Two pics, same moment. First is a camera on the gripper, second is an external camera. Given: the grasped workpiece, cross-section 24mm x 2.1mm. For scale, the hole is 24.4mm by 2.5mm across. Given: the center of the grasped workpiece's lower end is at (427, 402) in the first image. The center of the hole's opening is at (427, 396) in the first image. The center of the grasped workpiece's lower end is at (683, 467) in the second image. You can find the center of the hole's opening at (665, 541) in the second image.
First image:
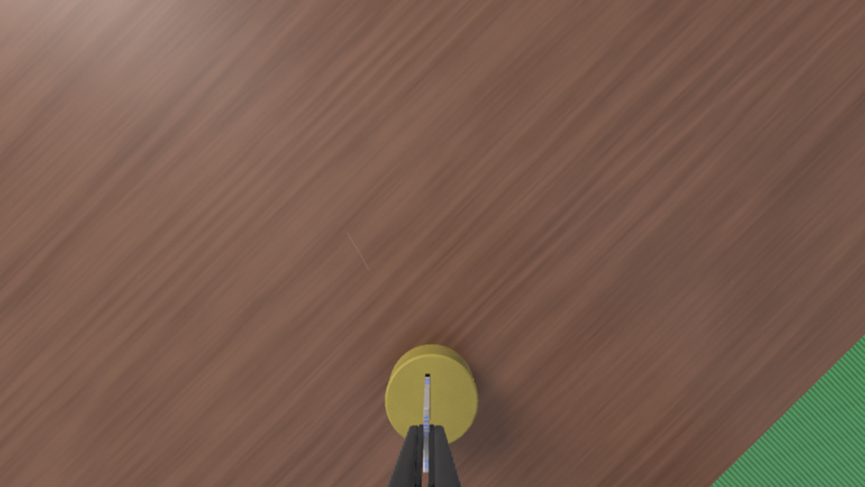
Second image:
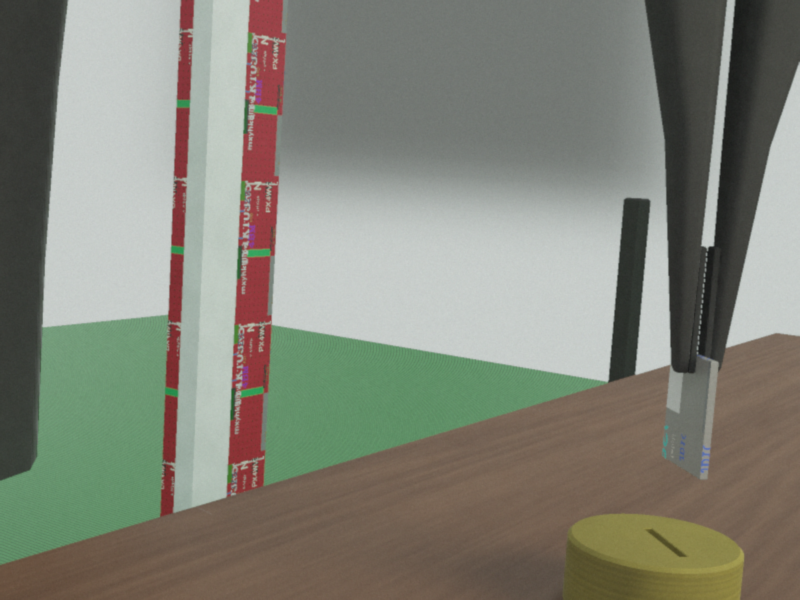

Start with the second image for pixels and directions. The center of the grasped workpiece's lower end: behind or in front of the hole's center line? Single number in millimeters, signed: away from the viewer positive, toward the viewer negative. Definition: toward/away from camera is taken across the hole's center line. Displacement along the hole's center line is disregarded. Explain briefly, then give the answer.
The second image: leading end at (683, 467), hole at (665, 541)
The first image: leading end at (427, 402), hole at (427, 396)
Let g be the gap along the axis, d the offset away from the second image's camera, and s the offset to the right in the second image
s ≈ 3.1 mm
In the second image it looks 20.6 mm out along the axis: 0.95 g + 0.3 d = 20.6
In the first image it looks 2.4 mm out along the axis: 0.39 g + 0.84 d - 0.38 s = 2.4
Solving: g = 23.8 mm, d = -6.8 mm
Answer: -6.8
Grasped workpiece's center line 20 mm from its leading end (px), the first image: (426, 424)
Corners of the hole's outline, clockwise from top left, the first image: (425, 373), (430, 373), (430, 420), (425, 420)
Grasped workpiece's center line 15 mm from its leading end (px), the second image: (688, 414)
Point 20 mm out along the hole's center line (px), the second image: (671, 473)
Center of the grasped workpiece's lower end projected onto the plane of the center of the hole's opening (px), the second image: (675, 550)
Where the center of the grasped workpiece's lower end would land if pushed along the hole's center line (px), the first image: (428, 382)
